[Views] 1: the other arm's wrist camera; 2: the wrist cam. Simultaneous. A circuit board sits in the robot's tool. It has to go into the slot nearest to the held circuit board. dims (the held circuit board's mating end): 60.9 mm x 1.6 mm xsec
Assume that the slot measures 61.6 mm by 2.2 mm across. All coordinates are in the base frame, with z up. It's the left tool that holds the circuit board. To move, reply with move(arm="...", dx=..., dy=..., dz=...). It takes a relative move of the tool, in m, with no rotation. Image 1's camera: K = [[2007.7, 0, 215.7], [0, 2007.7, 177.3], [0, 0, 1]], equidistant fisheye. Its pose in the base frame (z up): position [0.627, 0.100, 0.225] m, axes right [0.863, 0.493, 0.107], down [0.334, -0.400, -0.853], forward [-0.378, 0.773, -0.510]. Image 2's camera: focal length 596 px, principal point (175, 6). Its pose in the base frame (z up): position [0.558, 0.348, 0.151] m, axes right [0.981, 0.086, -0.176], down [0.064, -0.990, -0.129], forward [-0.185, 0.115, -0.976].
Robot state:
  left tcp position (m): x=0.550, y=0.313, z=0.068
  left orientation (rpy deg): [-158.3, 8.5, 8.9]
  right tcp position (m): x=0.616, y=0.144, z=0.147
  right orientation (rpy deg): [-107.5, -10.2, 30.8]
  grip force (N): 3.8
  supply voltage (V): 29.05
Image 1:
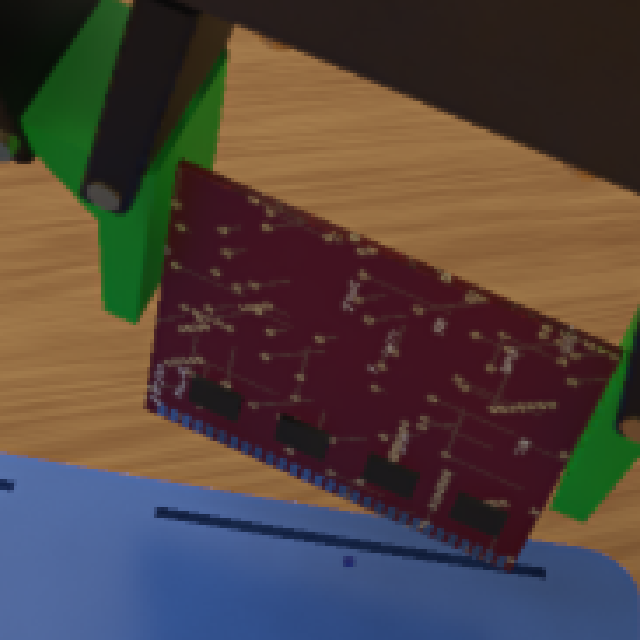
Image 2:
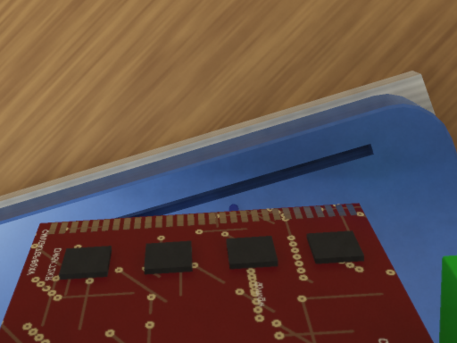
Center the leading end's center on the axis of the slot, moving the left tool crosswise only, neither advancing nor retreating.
move(arm="left", dx=0.005, dy=0.002, dz=0.000)
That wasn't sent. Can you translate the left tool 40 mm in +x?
move(arm="left", dx=0.040, dy=0.000, dz=0.000)
